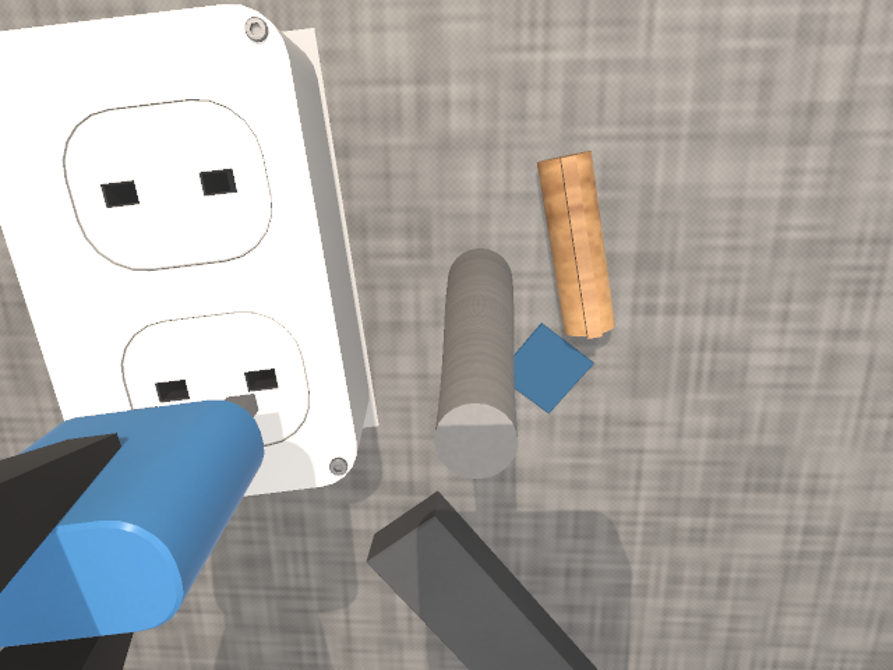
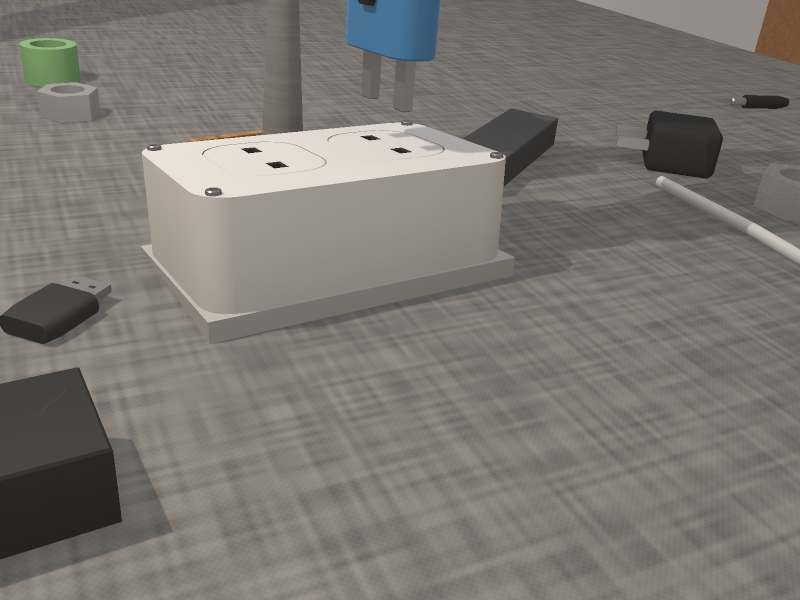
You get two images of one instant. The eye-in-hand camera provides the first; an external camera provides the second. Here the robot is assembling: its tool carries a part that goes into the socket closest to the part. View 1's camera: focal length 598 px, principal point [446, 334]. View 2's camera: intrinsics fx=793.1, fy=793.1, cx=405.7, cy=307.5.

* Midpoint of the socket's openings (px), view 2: [385, 143]
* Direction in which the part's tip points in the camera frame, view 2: [-0.08, 0.90, 0.43]
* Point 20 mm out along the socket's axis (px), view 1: [185, 419]
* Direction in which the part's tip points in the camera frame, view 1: [0.00, -0.31, 0.95]
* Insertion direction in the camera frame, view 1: [-0.04, -0.28, 0.96]

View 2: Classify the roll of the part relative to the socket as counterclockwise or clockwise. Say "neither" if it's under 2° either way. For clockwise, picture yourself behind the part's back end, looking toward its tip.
neither
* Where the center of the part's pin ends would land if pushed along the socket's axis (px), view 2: [385, 143]
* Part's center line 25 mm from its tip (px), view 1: [140, 467]

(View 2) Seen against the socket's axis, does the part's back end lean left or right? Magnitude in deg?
Right, 3°

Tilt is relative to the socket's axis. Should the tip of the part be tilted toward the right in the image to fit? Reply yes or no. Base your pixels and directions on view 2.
yes
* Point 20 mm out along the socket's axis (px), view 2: [386, 88]
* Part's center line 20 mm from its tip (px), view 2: [389, 45]
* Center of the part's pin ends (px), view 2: [385, 103]
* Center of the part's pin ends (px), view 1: [195, 408]
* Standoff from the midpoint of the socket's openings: 14.5 mm
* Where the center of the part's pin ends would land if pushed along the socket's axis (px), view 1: [216, 385]
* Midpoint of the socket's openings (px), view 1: [216, 385]
